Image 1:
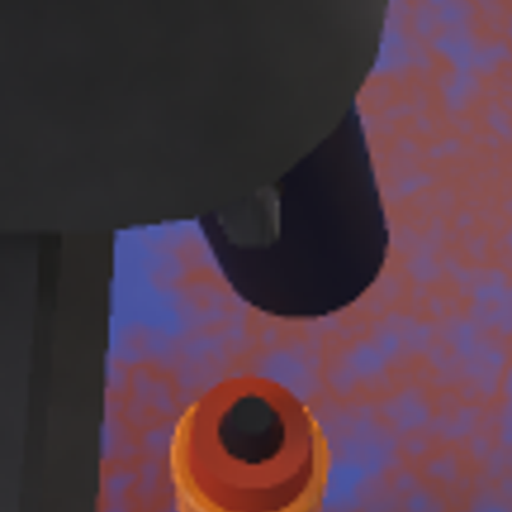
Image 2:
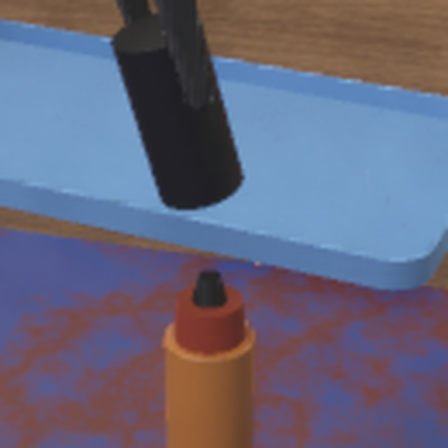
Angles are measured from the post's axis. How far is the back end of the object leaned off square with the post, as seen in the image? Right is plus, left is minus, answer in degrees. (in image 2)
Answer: -14°
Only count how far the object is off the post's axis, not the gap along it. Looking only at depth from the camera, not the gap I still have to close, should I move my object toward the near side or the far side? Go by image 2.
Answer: Toward the near side.
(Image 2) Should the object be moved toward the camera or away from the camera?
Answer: toward the camera
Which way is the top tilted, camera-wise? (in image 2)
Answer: Toward the camera.
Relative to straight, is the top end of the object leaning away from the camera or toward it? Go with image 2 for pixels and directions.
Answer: It leans 3 degrees toward the camera.
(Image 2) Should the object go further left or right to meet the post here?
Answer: right
